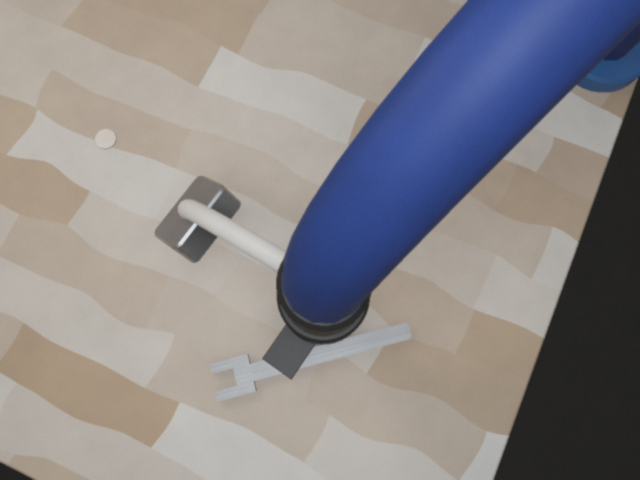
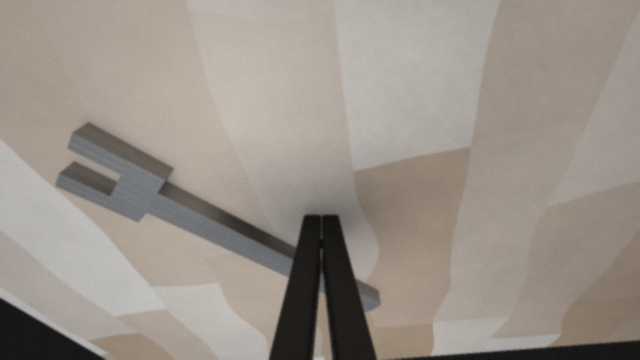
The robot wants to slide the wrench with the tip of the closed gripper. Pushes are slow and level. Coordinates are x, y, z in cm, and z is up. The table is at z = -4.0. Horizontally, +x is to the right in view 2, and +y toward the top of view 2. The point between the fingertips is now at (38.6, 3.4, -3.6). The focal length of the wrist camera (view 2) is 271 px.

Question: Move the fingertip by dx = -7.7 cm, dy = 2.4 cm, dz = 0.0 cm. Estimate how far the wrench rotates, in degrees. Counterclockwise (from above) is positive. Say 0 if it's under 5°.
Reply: 10

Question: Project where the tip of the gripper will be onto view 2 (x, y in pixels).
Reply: (148, 193)

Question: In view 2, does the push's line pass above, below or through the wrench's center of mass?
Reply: Above it
